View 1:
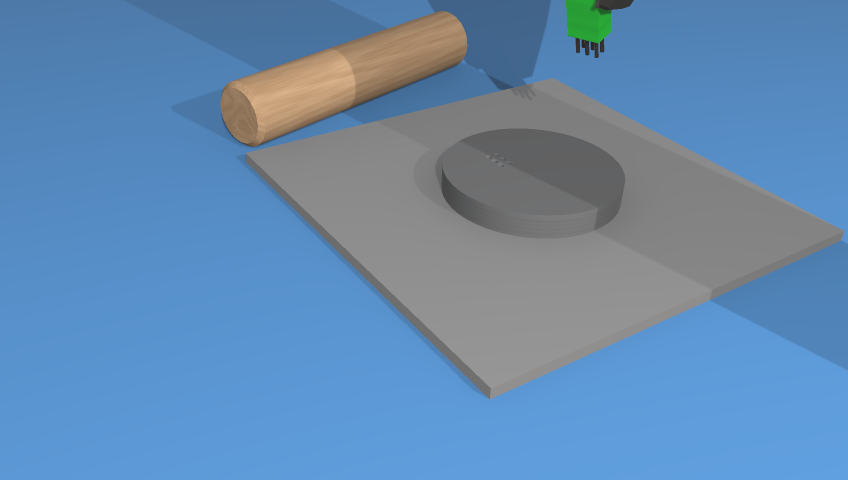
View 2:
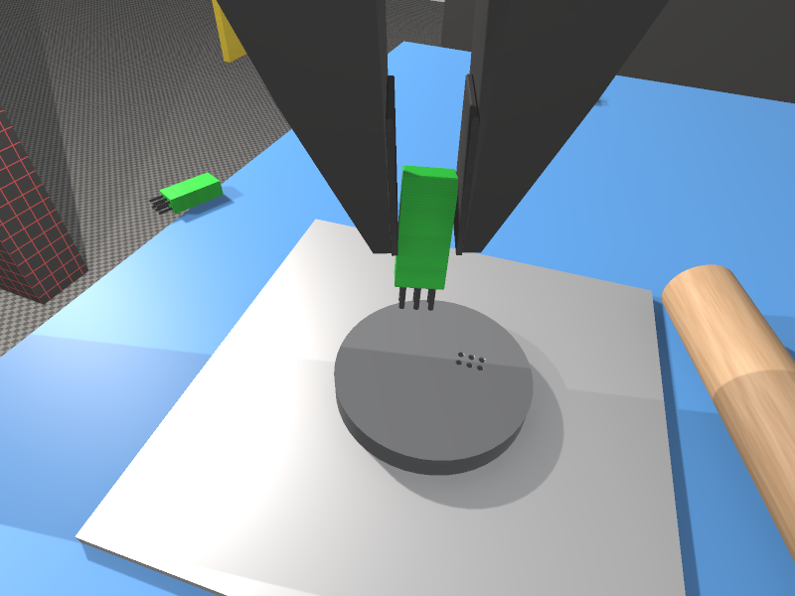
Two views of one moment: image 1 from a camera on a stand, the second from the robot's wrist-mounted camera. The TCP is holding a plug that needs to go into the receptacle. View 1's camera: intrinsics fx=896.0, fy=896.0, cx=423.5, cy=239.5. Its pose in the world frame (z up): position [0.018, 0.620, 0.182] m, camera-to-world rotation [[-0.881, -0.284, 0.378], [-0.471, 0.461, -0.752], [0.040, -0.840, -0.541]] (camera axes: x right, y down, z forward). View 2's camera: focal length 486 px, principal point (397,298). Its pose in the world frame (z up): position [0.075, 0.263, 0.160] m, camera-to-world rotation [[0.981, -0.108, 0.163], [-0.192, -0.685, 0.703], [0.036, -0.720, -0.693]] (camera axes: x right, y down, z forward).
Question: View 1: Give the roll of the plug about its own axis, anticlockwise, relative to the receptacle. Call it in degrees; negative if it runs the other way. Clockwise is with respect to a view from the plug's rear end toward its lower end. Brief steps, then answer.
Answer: Across its lower end, its midline runs from (579,49) to (600,54)
Matched to the receptacle, that would run from (581,47) to (598,56)
So it's rolled about 17° anticlockwise
So: 17

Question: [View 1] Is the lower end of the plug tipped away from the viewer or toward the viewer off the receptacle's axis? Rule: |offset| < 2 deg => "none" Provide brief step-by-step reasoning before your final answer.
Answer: Lower end at (590,51)
10 mm back along its center line: (589,24)
If it were straight, that would be at (594,22)
The difference has a component of 2.0 px toward the viewer
At about 1.01 px/mm, that's 2.0 / 1.01 = 2.0 mm
Its rear end leans asin(2.0 / 10) = 12° that way, so its lower end points away from the viewer
So: Away

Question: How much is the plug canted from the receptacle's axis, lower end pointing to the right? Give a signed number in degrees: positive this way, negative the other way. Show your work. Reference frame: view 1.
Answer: Lower end at (590,51)
10 mm back along its center line: (589,24)
If it were straight, that would be at (594,22)
The difference has a component of 5.0 px to the left
At about 3.14 px/mm, that's 5.0 / 3.14 = 1.6 mm
Its rear end leans asin(1.6 / 10) = 9° that way, so its lower end points to the right
So: 9
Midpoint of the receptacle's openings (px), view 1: (498,160)
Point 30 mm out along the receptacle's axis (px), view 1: (506,80)
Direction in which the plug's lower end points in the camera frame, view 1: [0.15, 0.73, 0.67]
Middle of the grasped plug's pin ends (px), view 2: (415,304)
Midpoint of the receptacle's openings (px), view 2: (470,361)
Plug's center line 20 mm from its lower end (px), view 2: (424,227)
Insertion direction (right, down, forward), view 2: [-0.04, 0.72, 0.69]
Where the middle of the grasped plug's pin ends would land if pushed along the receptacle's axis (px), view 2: (407,402)
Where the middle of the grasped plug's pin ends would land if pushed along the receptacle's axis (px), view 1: (573,163)
